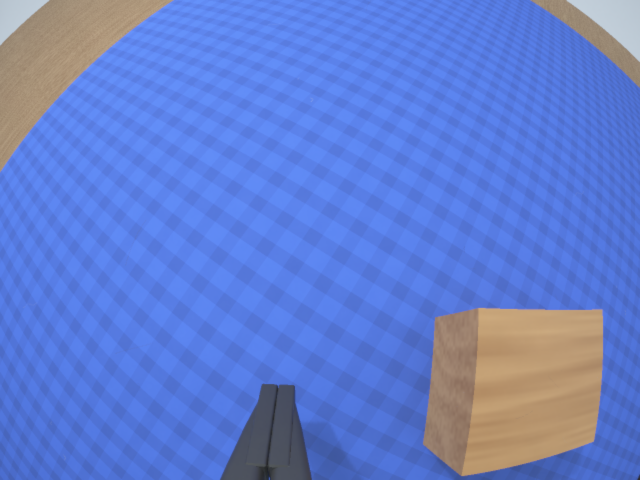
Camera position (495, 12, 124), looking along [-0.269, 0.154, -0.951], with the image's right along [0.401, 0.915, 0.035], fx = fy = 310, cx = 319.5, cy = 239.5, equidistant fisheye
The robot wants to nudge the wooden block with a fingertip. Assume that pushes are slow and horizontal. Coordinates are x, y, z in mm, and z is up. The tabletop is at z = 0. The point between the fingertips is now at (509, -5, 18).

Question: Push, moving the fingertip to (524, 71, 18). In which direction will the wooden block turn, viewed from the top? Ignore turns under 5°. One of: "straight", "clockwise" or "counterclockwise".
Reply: clockwise
